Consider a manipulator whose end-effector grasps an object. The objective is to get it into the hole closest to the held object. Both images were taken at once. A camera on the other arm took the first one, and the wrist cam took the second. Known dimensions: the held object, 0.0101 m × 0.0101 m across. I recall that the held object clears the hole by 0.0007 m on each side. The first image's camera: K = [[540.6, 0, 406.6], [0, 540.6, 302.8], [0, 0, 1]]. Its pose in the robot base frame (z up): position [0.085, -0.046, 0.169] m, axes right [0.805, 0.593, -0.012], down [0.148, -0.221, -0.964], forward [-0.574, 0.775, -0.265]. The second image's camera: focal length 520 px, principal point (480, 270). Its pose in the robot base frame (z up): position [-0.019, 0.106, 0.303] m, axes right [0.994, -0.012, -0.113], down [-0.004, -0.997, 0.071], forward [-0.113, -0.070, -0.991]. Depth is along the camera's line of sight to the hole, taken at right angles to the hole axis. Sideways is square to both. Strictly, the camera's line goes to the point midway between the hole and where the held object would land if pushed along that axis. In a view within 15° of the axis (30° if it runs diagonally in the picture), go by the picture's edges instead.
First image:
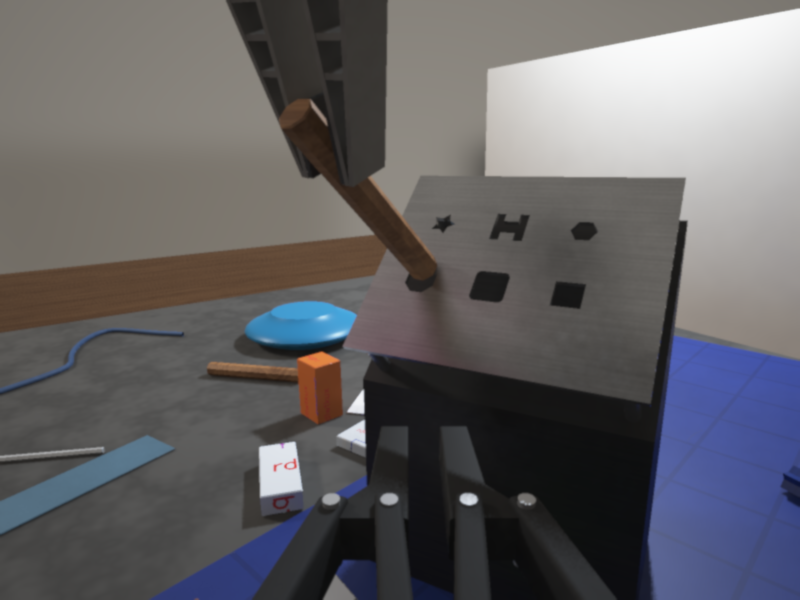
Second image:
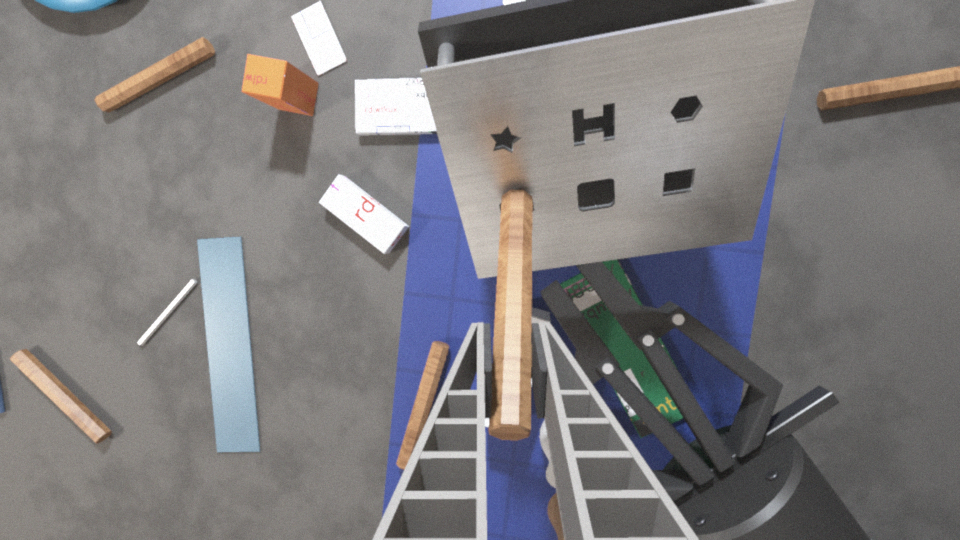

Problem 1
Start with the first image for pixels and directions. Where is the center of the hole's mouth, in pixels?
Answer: (420, 278)
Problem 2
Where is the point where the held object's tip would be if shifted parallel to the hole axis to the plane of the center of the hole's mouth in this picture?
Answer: (425, 270)
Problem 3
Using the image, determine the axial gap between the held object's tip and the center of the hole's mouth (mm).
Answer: 1
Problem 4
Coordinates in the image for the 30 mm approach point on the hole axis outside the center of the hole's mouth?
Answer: (391, 225)
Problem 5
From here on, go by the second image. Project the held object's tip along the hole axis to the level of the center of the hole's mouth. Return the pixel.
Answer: (516, 198)
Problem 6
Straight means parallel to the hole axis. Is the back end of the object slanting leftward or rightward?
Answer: It slants leftward.
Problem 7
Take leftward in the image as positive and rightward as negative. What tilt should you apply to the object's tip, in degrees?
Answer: 6°
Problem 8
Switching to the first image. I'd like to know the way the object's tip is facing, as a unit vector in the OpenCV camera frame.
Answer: [0.46, 0.47, 0.76]
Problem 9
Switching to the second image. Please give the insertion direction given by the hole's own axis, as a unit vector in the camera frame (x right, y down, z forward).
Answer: [-0.02, -0.72, 0.69]
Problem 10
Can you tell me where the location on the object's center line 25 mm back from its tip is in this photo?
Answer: (515, 258)
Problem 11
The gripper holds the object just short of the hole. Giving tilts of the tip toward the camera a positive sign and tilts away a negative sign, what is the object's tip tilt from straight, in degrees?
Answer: +6°
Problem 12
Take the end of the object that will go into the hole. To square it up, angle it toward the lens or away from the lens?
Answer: Away from the lens
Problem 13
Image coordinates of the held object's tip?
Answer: (516, 199)
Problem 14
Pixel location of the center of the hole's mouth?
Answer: (516, 207)
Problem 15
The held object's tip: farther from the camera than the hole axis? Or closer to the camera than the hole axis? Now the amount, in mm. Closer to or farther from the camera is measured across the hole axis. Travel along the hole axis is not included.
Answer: 4 mm closer
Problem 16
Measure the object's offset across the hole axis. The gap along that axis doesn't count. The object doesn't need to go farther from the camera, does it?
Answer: Yes, it does.
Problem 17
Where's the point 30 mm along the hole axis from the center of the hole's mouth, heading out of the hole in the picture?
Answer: (523, 271)
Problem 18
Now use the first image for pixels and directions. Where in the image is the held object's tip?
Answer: (424, 268)
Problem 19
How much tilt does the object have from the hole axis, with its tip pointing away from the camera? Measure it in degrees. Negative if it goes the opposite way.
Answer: 0
